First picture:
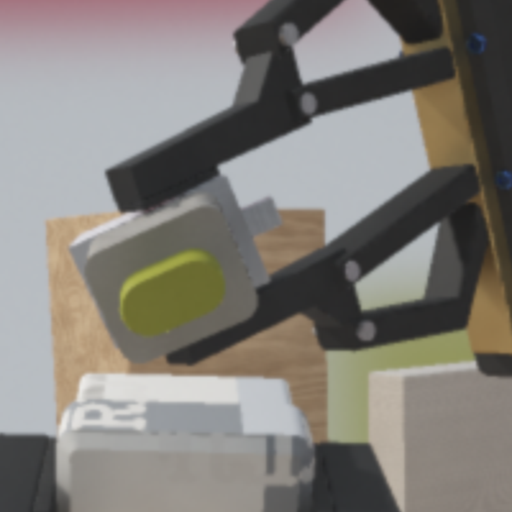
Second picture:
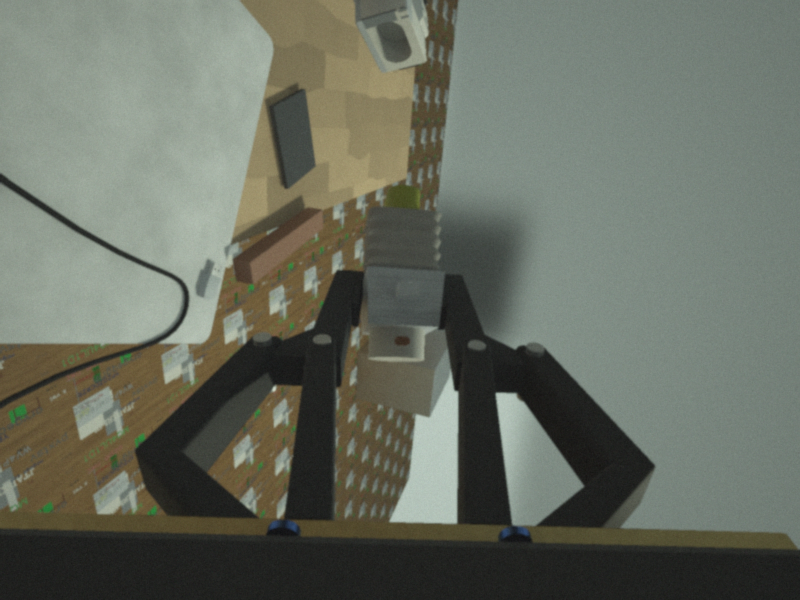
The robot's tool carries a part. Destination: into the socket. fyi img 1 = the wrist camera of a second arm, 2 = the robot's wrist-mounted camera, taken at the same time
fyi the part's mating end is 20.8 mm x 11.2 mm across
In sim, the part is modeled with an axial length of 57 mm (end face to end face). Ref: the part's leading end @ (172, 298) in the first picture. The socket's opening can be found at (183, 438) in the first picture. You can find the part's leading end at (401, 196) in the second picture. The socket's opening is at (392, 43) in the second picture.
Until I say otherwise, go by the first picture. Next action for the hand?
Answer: Swing the part's rear end 5 deg to the near side, pivoting on its leading end. Twist it 25 deg counterclockwise, as seen from its rear end. Move the part 1.8 mm right. Then slide it straight in.
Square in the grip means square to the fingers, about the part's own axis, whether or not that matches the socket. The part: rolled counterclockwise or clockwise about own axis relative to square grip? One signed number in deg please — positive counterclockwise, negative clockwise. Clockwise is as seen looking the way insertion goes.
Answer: -6
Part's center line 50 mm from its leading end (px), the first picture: (168, 246)
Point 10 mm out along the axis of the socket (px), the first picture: (182, 409)
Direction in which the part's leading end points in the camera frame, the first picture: [0.03, 0.38, -0.93]
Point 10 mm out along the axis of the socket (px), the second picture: (394, 66)
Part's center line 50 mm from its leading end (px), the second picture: (396, 337)
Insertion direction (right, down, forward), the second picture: [-0.05, -0.97, 0.22]
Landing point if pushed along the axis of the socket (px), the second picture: (394, 46)
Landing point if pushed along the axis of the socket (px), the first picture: (170, 438)
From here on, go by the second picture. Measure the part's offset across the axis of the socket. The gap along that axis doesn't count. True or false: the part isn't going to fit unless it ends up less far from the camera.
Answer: True
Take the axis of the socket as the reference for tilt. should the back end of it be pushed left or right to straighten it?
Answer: right
